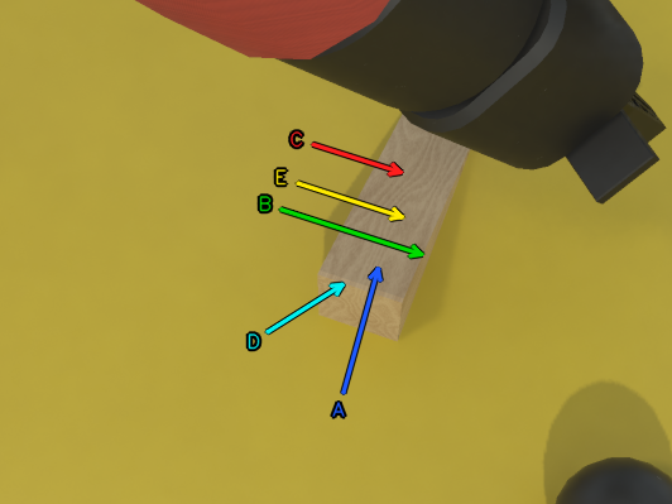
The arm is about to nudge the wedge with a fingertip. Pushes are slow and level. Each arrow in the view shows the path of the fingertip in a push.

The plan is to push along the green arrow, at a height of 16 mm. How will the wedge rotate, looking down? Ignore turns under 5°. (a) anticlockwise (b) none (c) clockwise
a
